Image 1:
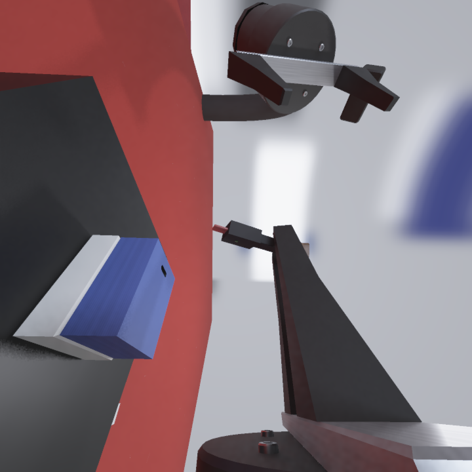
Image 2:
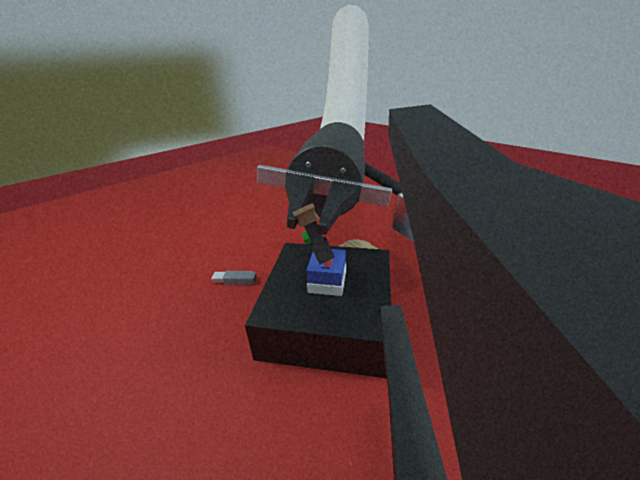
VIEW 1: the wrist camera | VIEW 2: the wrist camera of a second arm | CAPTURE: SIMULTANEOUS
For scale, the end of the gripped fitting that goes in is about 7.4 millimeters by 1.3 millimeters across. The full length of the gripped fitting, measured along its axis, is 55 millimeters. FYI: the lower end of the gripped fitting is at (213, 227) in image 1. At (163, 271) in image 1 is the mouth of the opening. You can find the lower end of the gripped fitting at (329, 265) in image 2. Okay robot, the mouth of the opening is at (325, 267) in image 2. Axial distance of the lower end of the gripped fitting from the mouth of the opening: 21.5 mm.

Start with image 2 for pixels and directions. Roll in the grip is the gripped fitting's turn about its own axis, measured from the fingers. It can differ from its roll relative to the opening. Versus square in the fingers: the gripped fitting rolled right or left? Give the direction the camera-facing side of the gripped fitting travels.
Right
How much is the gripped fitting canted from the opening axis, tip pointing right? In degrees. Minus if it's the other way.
20
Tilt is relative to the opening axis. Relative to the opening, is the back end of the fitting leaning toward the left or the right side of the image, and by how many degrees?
Toward the left side, 20 degrees
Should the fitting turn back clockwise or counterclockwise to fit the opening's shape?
clockwise
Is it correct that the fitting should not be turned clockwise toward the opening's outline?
No
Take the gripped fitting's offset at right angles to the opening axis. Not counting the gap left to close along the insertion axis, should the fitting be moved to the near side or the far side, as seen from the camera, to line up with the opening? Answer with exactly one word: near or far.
far
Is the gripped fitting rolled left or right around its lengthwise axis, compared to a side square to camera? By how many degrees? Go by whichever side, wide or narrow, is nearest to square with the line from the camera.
Can't tell exactly from this view: probably between 19 degrees left and 30 degrees right. I'd look again from closer, or from another side.
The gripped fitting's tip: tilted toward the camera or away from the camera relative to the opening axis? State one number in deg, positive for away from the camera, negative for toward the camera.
-5
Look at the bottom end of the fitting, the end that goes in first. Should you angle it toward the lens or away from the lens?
away
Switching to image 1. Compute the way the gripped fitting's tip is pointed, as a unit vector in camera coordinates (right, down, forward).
[-0.93, -0.28, -0.25]
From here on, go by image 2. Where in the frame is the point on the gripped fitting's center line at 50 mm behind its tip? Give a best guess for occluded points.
(306, 215)
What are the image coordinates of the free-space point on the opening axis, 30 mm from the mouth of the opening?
(324, 241)
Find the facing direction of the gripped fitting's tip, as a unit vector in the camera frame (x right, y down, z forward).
[0.37, 0.83, 0.42]
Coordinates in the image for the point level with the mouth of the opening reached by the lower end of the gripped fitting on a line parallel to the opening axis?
(329, 285)
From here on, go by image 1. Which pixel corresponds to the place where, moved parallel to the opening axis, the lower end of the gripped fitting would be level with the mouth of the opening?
(173, 226)
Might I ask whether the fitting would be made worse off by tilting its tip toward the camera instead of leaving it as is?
Yes
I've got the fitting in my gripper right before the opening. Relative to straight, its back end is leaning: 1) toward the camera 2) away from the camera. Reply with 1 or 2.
2
